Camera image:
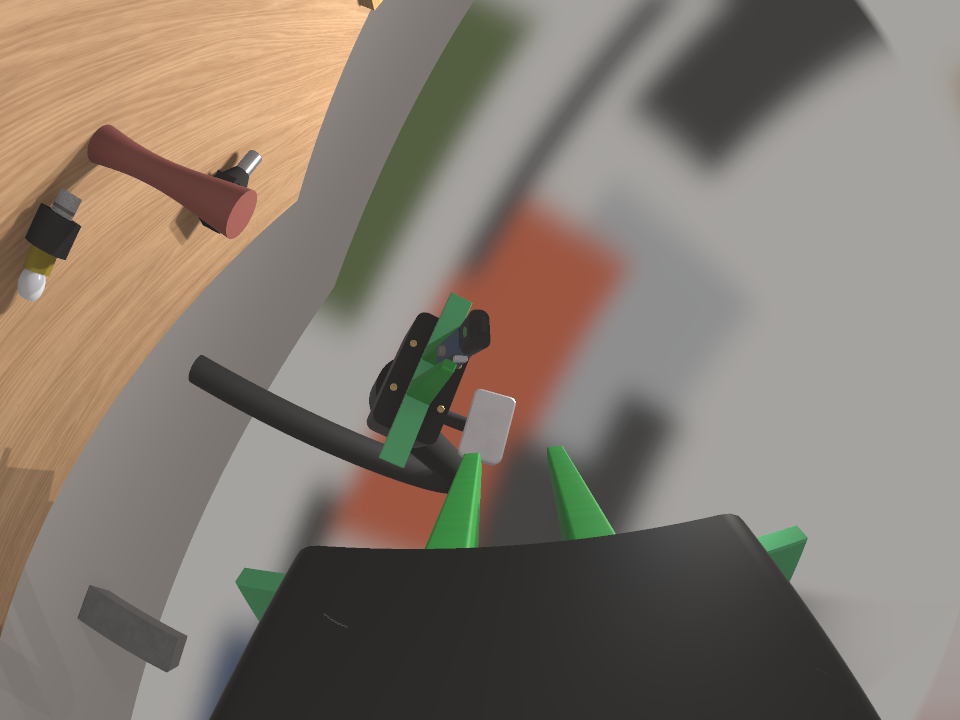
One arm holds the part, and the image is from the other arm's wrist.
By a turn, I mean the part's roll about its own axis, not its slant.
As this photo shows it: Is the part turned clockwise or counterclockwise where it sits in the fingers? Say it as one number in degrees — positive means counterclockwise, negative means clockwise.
23.7

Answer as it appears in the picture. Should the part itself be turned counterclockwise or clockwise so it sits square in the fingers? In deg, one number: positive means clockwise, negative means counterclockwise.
23.7
